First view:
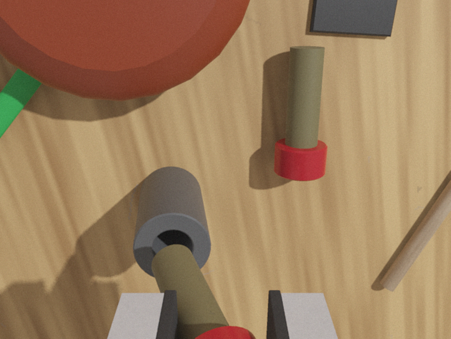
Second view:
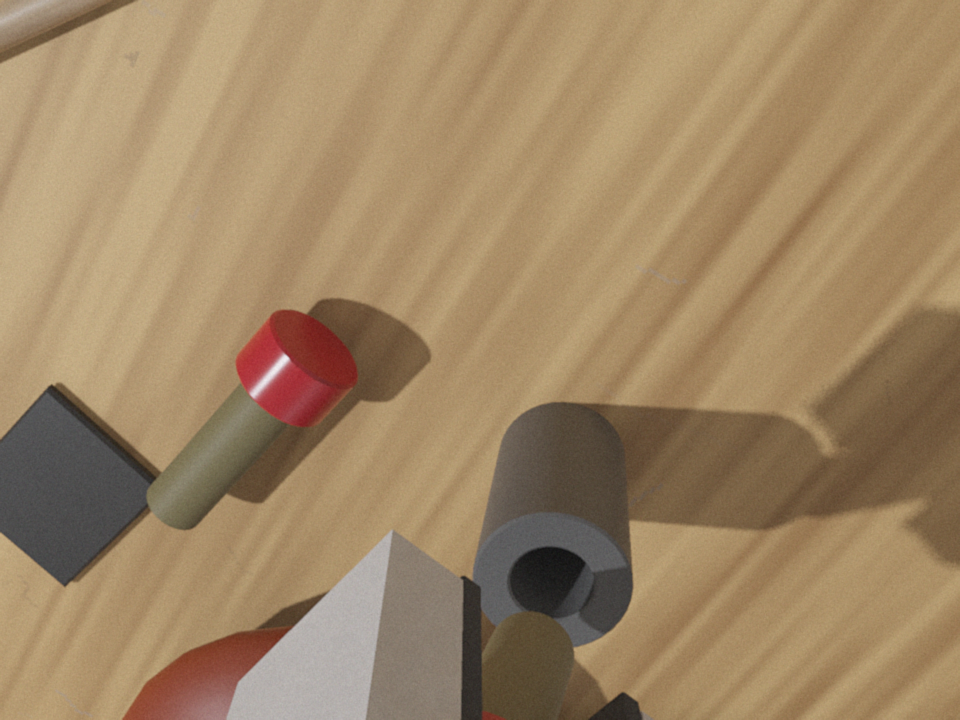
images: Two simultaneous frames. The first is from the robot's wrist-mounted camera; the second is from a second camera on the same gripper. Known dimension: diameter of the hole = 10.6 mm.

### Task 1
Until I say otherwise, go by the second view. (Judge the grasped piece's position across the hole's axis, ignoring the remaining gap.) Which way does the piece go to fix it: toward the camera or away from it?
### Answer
Toward the camera, 2.2 mm.

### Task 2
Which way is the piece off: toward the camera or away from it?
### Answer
Away from the camera, 2.2 mm.

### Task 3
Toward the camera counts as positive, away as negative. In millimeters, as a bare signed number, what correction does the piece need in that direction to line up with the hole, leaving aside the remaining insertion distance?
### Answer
2.2

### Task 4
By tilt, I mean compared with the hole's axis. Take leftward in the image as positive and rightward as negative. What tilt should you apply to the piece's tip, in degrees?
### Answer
7°

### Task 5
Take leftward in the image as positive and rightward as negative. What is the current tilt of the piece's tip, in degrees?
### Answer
-7°

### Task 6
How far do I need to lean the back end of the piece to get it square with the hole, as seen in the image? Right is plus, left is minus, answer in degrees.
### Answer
7°

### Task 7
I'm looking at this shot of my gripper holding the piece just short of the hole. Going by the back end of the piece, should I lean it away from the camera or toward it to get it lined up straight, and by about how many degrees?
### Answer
Away from the camera, 13°

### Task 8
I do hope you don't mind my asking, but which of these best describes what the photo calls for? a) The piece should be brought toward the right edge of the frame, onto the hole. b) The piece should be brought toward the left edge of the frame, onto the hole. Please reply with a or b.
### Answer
a

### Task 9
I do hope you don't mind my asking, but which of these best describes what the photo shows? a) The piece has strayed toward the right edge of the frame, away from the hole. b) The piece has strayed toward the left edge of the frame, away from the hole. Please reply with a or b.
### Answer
b
